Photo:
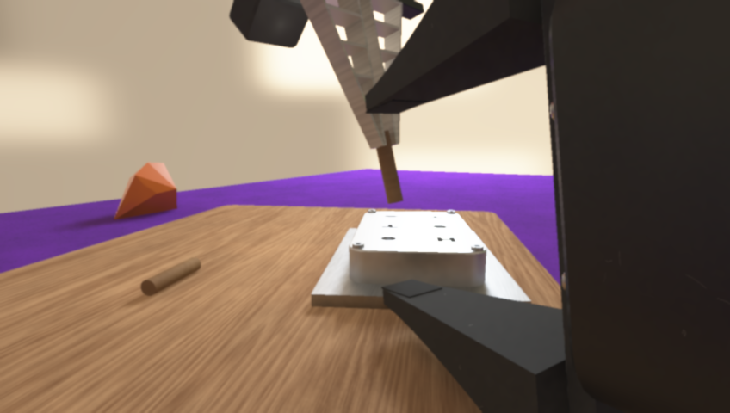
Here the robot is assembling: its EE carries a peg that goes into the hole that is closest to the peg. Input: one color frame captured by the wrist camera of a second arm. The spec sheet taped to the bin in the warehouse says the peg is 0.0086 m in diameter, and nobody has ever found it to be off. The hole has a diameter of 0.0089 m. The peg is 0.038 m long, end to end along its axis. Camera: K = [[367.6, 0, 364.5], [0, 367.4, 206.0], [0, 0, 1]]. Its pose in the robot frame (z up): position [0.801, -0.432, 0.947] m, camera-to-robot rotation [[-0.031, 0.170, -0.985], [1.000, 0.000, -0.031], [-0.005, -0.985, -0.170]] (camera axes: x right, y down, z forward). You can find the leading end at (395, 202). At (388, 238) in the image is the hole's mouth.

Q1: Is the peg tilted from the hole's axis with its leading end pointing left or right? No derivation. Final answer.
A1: right
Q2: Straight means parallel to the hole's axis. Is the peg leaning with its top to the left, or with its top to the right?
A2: Top to the left
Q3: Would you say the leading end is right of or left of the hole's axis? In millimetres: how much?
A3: right, 3.7 mm
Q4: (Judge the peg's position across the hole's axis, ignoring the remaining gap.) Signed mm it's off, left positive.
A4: -3.7 mm
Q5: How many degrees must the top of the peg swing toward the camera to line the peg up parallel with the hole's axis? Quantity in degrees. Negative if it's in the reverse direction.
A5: 6
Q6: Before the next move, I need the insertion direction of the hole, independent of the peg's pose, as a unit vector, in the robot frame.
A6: [0.00, 0.00, -1.00]
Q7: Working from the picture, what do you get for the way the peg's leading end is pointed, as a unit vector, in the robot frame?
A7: [0.10, 0.21, -0.97]
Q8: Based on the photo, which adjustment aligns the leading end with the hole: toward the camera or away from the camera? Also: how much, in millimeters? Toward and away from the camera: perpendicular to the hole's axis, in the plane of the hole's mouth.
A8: away, 2.4 mm
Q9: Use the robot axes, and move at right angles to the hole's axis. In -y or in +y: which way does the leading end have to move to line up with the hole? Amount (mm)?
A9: -y, 3.6 mm
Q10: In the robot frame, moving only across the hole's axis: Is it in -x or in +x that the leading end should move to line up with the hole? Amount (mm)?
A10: -x, 2.6 mm
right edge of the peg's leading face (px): (403, 200)
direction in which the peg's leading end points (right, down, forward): [0.21, 0.98, 0.06]
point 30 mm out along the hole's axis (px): (388, 184)
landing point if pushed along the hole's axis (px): (395, 239)
